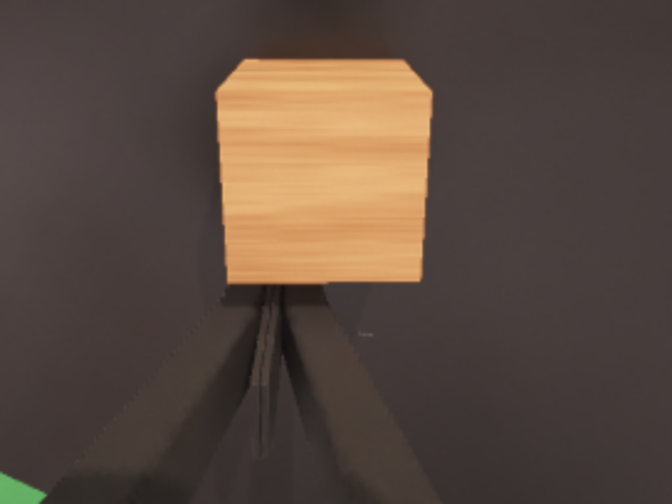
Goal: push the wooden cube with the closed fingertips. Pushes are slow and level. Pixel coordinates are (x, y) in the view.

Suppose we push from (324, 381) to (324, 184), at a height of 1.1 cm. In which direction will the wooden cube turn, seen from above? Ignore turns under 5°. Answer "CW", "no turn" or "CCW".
no turn
